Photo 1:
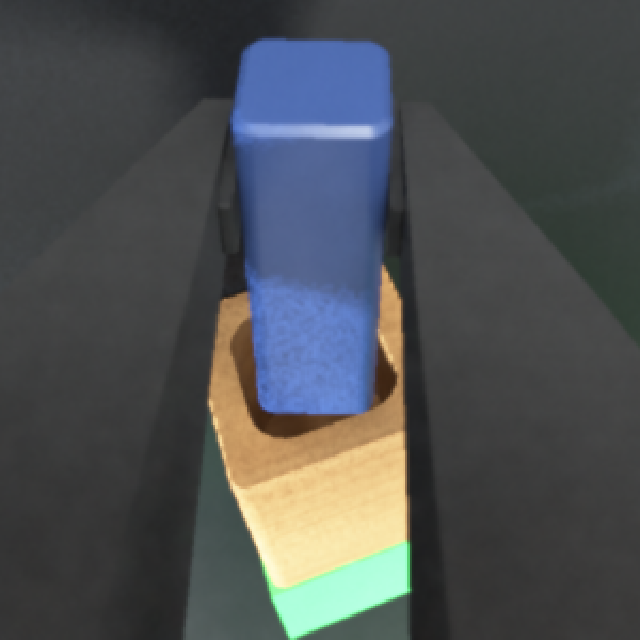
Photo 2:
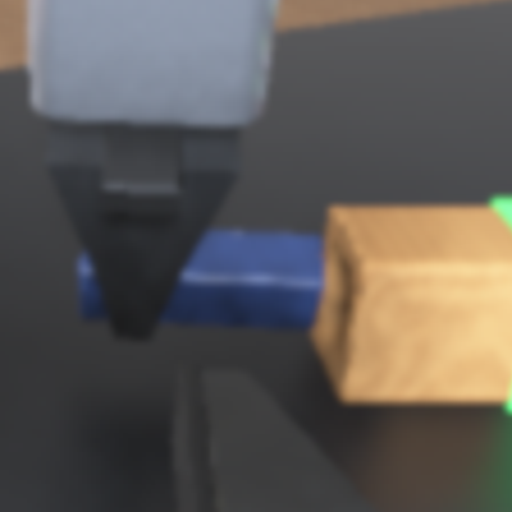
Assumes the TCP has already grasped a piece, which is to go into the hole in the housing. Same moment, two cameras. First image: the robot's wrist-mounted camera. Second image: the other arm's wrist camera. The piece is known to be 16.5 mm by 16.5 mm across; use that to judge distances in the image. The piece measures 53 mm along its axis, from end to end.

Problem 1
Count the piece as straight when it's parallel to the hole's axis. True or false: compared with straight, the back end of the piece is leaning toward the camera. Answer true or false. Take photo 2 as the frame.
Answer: false
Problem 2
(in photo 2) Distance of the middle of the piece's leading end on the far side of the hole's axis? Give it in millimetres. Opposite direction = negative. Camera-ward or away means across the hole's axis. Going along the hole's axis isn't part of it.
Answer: -2
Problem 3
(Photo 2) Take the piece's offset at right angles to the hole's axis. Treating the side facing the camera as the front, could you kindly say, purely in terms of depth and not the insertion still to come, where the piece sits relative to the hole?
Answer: In front of it
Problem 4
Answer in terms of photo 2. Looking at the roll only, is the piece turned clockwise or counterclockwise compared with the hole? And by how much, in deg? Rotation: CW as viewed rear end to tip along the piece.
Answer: clockwise, 19.5 deg
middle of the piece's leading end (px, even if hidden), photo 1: [317, 367]
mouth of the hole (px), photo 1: [311, 358]
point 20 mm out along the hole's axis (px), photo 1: [294, 281]
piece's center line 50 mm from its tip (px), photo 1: [314, 104]
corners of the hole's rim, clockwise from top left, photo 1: [222, 324], [357, 279], [409, 395], [259, 450]
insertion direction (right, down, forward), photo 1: [0.10, 0.70, 0.71]
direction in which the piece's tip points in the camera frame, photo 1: [-0.01, 0.74, 0.68]
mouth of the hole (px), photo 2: [336, 302]
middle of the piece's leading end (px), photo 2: [318, 283]
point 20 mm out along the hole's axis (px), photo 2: [249, 302]
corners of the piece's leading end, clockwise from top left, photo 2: [321, 235], [325, 283], [314, 330], [312, 283]
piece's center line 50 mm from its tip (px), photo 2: [96, 272]
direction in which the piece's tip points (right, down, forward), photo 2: [1.00, 0.06, -0.06]
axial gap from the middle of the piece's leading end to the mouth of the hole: 5 mm
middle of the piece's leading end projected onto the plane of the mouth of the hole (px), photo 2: [339, 283]
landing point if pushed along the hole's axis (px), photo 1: [321, 383]
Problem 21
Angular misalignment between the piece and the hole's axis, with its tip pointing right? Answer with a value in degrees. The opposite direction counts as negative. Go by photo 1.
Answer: -6.8
